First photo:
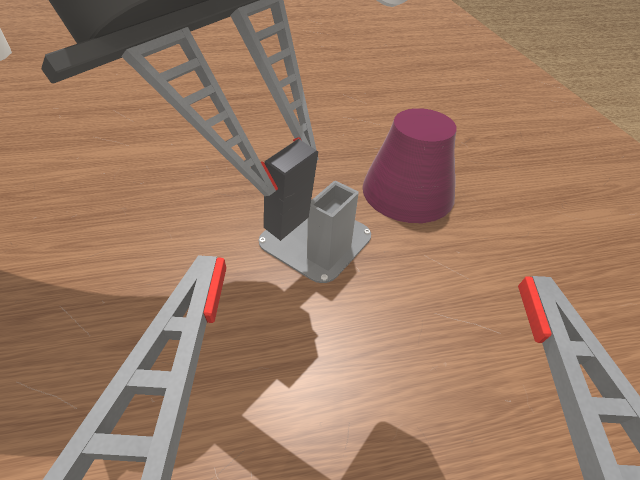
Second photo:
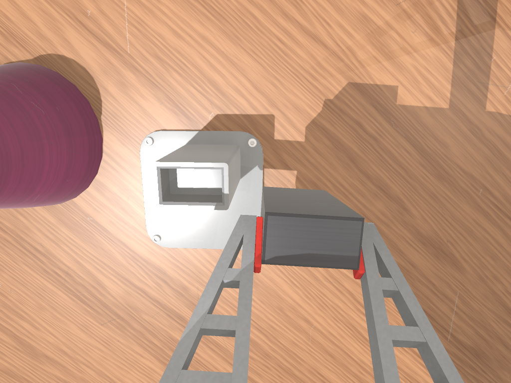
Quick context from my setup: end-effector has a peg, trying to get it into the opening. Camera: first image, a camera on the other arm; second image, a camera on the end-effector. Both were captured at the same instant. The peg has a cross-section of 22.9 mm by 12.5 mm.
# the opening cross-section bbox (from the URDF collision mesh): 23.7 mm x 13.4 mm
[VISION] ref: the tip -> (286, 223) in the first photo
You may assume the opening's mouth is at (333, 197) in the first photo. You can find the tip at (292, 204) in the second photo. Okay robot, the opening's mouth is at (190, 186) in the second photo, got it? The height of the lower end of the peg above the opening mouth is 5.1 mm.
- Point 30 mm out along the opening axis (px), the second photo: (168, 211)
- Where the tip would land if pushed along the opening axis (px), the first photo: (286, 229)
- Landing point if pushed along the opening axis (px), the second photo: (291, 200)
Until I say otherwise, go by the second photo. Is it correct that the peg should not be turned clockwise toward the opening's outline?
Yes
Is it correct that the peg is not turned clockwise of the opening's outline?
No
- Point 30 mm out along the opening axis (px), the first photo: (337, 156)
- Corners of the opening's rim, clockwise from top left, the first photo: (313, 203), (335, 183), (353, 192), (331, 213)
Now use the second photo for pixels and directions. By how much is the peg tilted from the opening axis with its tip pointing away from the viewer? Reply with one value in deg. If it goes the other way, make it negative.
8
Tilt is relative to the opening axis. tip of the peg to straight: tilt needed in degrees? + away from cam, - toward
-8°
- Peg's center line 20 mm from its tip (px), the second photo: (298, 215)
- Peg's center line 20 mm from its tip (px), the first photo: (288, 198)
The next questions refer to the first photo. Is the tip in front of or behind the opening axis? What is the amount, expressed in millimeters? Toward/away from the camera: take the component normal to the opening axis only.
28.4 mm in front
